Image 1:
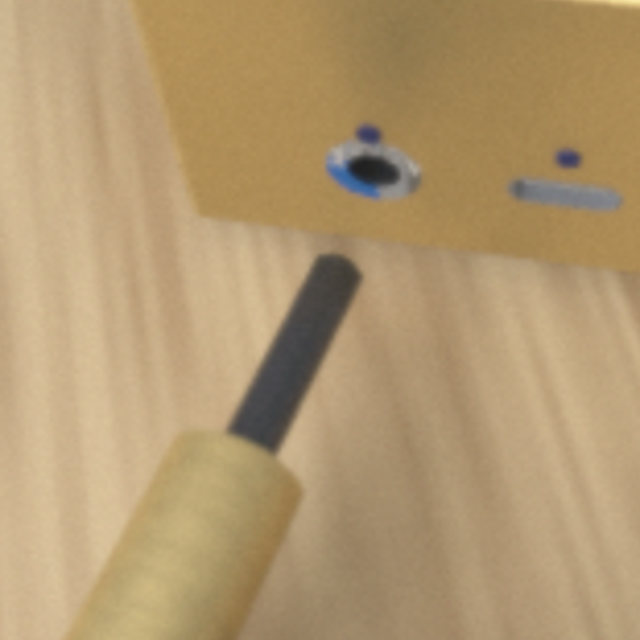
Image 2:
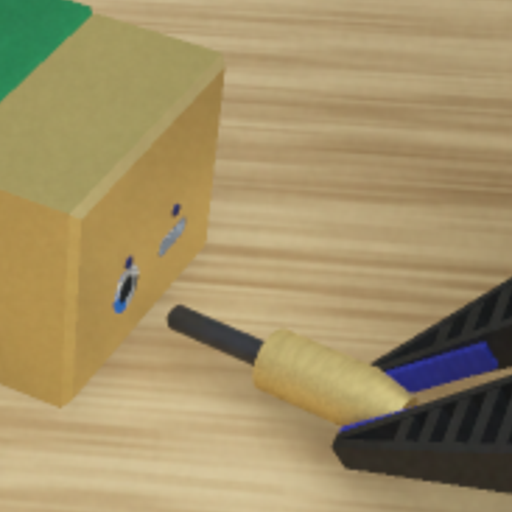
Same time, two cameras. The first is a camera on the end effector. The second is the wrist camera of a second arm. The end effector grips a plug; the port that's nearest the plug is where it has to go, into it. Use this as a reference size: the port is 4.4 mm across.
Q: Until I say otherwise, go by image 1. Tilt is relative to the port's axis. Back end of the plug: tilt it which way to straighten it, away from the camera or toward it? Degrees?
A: Away from the camera, 2.7°
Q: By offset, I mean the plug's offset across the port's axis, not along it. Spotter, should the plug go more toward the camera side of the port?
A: Yes
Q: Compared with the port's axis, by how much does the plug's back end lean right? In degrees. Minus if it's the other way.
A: -10.7
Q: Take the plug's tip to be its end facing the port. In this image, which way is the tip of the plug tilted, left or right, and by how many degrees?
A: Right, 10.7 degrees
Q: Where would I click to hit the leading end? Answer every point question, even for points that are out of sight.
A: [341, 265]
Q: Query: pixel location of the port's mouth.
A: [373, 170]
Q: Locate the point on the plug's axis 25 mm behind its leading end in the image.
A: [190, 564]
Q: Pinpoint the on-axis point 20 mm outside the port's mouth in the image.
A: [316, 399]
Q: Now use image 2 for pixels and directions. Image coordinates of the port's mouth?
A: [126, 289]
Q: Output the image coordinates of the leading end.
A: [172, 315]
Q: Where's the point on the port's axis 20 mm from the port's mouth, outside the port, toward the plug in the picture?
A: [245, 333]
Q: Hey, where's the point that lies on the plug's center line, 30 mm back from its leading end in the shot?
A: [341, 389]
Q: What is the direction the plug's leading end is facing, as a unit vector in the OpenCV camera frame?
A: [-0.75, -0.44, 0.50]
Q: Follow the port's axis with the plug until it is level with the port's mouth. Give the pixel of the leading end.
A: [123, 297]
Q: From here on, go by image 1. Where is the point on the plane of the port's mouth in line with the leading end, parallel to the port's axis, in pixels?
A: [363, 176]
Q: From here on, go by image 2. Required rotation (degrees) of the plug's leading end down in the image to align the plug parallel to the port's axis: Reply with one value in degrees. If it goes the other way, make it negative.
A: 2.9
